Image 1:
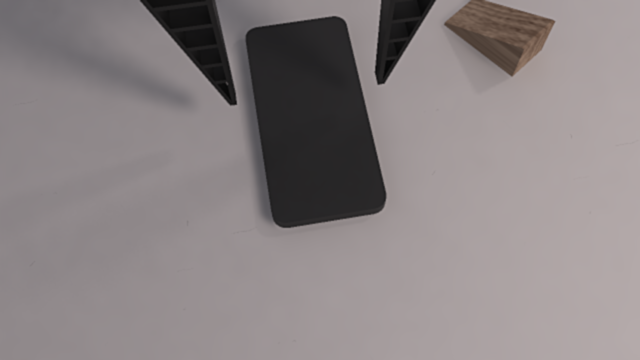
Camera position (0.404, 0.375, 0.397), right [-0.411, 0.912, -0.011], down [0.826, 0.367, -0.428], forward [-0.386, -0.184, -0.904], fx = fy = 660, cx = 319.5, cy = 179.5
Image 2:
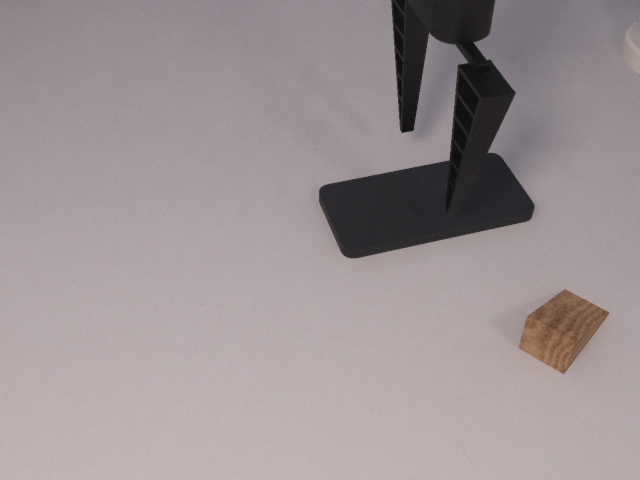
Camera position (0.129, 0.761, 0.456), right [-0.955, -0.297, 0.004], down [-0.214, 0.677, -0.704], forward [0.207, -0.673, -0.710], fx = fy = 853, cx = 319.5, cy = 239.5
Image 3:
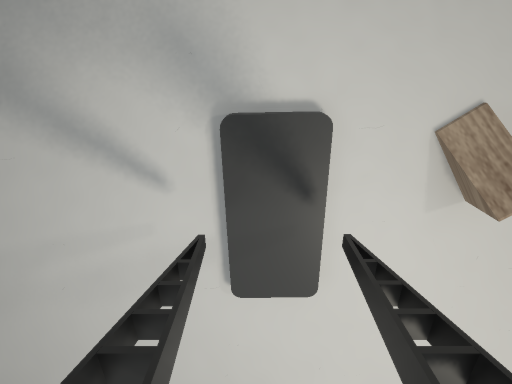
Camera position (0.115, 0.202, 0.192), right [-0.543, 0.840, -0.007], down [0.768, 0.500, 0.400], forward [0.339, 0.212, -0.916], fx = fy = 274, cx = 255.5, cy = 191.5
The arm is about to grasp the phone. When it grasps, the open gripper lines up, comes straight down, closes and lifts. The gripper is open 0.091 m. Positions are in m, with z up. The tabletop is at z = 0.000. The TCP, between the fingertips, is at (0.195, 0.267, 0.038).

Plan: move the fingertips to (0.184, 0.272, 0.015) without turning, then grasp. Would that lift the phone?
No

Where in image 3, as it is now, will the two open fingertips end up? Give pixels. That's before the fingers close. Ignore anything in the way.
(224, 216) and (348, 215)

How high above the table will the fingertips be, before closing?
0.015 m

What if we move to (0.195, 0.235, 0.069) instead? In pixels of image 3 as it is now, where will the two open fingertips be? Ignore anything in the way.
(142, 246) and (312, 245)

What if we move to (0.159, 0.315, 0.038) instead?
(295, 236) and (434, 235)

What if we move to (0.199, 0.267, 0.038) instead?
(202, 245) and (339, 244)
